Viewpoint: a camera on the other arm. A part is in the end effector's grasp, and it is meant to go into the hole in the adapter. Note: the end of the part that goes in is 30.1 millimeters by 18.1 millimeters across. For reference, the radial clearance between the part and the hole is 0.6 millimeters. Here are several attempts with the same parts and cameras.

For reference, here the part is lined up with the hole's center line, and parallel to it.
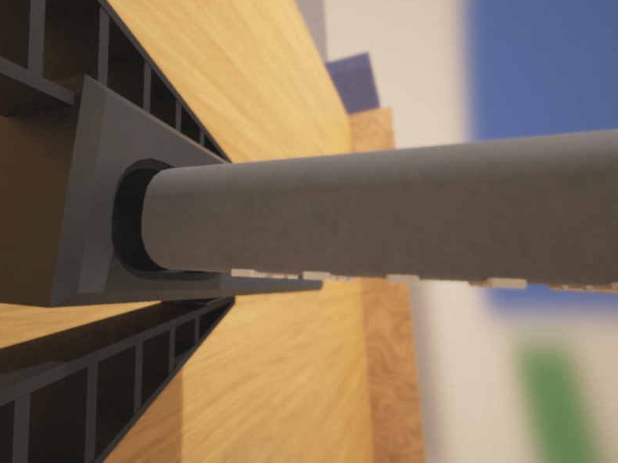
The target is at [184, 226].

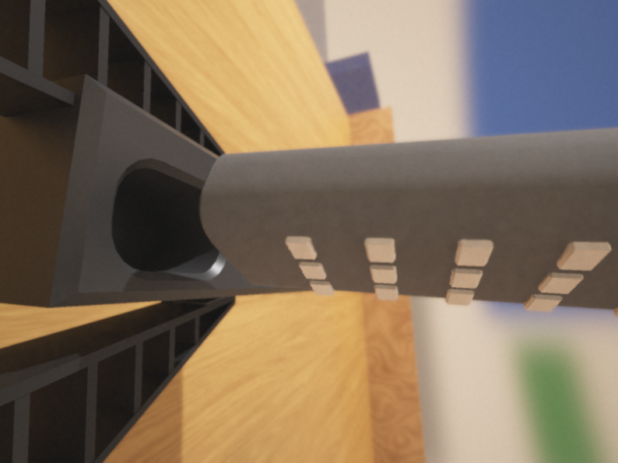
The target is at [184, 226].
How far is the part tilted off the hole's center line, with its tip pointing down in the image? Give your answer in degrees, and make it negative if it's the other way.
-1.2
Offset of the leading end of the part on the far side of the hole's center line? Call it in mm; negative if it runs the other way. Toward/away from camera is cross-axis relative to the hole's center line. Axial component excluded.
2.6
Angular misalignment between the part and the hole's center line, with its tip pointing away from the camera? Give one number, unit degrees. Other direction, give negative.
-1.8
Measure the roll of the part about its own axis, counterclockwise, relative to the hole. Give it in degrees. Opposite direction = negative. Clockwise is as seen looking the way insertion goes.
-24.1
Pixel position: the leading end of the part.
[240, 224]
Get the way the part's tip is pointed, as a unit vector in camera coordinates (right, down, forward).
[-0.95, -0.01, 0.30]

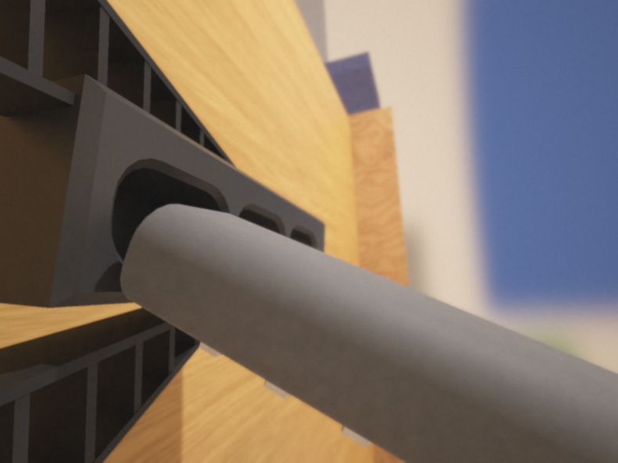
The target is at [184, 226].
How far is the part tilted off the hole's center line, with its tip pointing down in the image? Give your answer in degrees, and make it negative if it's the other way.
-20.8
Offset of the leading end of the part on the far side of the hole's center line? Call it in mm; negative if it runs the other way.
-3.0
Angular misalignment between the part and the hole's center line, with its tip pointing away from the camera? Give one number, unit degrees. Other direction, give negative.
0.2
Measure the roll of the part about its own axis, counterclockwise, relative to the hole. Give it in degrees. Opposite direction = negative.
5.6
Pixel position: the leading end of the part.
[186, 250]
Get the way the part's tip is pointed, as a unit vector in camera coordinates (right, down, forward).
[-0.88, -0.35, 0.33]

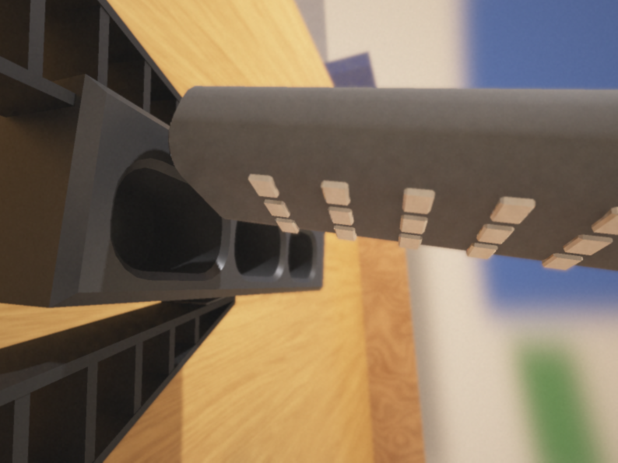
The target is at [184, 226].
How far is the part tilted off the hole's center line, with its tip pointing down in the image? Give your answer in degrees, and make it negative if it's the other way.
-8.3
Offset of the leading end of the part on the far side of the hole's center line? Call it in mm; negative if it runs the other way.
4.0
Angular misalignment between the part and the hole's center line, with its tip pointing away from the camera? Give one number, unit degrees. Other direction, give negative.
-2.4
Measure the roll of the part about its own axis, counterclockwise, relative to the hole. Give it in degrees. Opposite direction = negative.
-15.7
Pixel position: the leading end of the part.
[212, 159]
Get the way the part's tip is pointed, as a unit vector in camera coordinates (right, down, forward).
[-0.95, -0.13, 0.27]

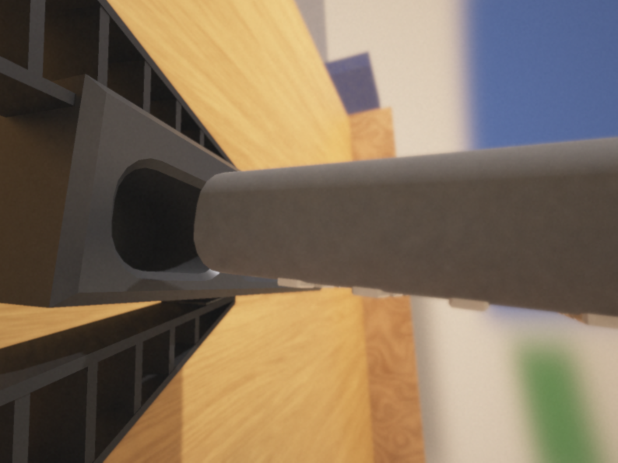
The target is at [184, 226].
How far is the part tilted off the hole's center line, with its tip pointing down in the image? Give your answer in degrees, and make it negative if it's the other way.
-1.6
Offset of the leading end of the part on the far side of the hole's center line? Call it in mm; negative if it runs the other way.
3.3
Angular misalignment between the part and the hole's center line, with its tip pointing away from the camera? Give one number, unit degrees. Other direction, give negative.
10.9
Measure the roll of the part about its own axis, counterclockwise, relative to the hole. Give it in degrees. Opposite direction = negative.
0.0
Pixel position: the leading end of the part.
[249, 229]
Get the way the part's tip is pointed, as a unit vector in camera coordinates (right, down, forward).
[-0.86, -0.02, 0.51]

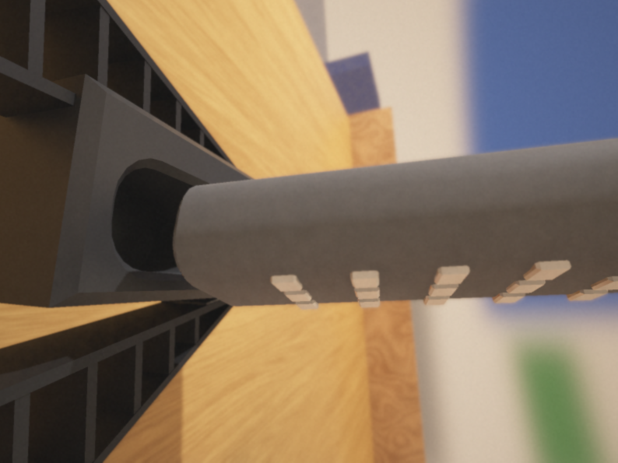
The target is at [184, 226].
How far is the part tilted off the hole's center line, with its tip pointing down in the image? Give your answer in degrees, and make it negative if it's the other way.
4.2
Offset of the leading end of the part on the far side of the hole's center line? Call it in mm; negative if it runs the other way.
-0.6
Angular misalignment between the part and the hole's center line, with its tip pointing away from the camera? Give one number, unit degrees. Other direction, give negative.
-8.3
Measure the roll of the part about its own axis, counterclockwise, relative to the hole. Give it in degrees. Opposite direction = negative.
-15.2
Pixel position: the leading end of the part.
[215, 252]
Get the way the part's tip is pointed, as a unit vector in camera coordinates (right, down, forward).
[-0.98, 0.08, 0.19]
